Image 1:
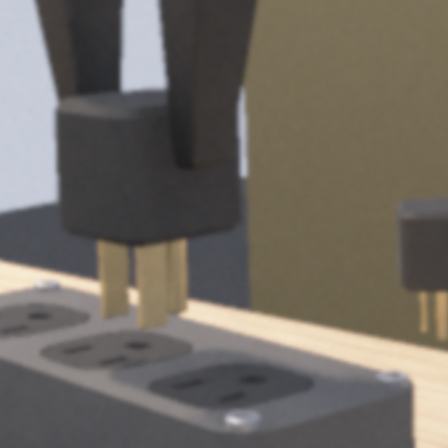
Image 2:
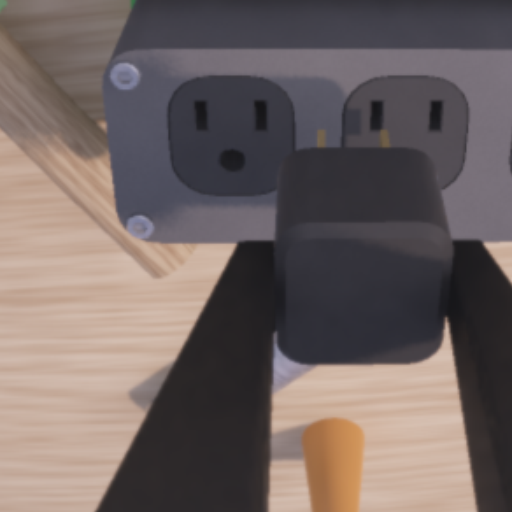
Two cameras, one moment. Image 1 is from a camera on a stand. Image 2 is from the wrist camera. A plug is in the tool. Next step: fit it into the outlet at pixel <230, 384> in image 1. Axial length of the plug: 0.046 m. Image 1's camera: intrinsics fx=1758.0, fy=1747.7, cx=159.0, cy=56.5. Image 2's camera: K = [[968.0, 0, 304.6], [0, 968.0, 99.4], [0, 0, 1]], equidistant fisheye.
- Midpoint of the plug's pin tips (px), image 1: (154, 317)
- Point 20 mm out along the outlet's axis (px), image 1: (227, 284)
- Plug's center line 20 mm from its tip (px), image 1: (150, 222)
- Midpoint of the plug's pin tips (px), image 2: (351, 164)
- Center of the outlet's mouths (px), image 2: (231, 138)
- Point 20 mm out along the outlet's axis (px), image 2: (224, 187)
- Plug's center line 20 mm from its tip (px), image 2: (355, 218)
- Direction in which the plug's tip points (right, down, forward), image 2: [0.00, -0.46, 0.89]
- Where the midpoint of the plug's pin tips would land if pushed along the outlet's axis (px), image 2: (349, 143)
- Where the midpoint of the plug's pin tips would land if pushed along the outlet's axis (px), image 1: (155, 359)

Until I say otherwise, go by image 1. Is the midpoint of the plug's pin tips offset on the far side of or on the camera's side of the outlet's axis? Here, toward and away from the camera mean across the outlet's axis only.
Far side

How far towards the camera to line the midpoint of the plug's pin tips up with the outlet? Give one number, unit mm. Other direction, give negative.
20.7
